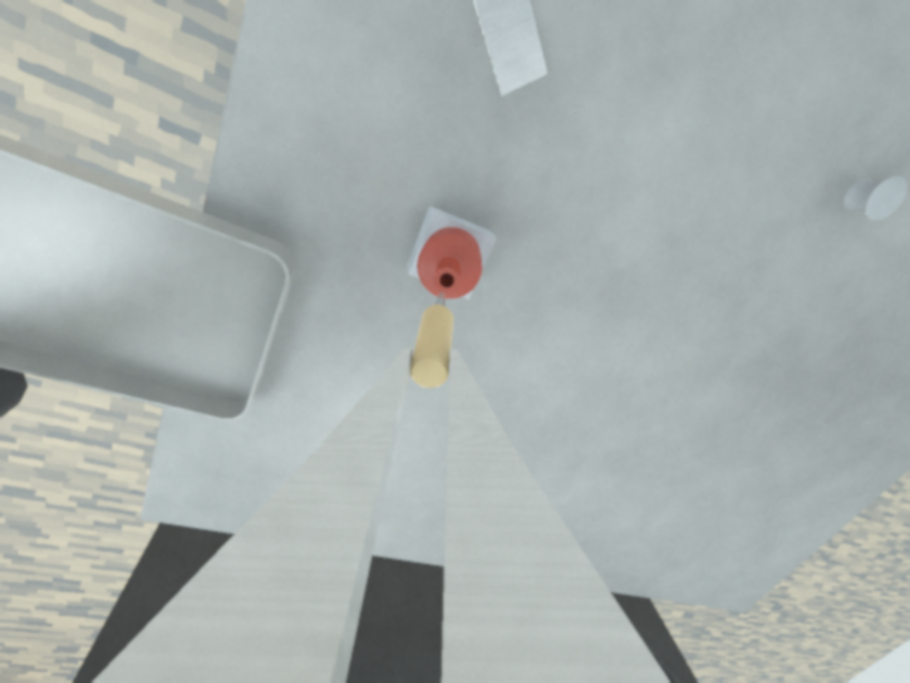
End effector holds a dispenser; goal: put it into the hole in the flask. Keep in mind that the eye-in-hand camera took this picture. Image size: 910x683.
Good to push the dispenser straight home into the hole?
Not yet. Swing the dispenser's rear end 6° up in the image, pivoting on its tip. Shift the dispenser 3 mm down in the image. Then guide it straight in.
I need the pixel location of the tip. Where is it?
(442, 292)
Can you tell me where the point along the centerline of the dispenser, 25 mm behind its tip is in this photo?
(438, 314)
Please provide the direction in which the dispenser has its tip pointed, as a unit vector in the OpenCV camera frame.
[0.05, -0.49, 0.87]
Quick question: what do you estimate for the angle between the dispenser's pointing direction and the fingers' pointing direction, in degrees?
6
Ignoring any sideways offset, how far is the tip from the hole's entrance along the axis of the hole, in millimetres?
Can't tell exactly from nearly end-on: about 20 to 45 mm. A side view would help.
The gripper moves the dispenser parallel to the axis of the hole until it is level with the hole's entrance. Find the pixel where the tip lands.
(446, 274)
